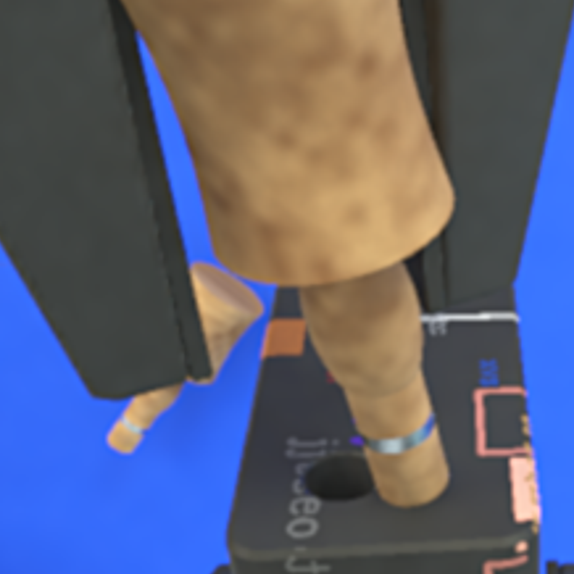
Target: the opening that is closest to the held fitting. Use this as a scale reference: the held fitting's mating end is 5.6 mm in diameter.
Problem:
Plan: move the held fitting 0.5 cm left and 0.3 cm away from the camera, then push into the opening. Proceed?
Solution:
Not yet. Tilt the held fitting's rear end 8.4° right and 2.9° away from the camera, pivoting on its tip. Then make that move, and push it straight in.
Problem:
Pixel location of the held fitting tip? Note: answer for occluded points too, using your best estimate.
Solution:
[413, 482]
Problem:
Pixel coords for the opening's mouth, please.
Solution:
[342, 475]
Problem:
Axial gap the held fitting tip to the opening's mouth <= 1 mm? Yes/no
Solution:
Yes
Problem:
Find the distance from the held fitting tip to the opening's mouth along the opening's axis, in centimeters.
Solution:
0.1 cm
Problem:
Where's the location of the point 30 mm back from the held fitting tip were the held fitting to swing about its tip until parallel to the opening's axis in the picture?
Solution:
[375, 104]
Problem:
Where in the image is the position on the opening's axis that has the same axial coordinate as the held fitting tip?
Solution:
[341, 470]
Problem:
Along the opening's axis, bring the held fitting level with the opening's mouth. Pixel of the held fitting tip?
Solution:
[414, 488]
